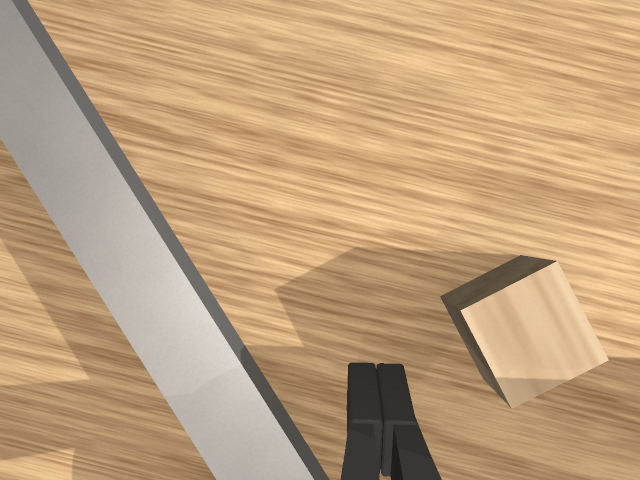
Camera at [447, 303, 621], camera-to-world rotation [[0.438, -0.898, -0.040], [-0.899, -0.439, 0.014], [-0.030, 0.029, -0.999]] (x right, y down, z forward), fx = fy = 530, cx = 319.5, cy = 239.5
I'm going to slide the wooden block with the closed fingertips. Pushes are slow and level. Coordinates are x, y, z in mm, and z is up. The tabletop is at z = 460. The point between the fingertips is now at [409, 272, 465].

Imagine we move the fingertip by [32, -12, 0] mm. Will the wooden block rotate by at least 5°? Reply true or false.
true
